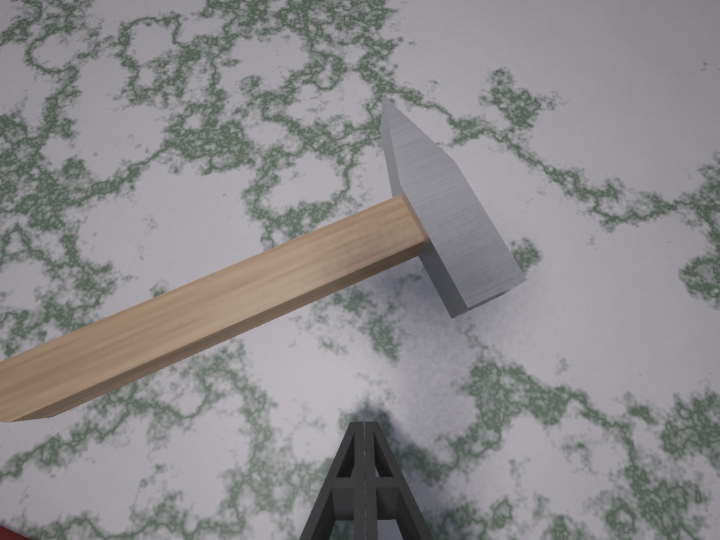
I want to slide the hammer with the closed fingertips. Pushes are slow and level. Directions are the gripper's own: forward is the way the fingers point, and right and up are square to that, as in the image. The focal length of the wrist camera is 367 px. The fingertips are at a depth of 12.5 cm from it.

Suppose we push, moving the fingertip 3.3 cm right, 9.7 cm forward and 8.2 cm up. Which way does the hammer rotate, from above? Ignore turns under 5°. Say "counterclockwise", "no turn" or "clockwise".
clockwise
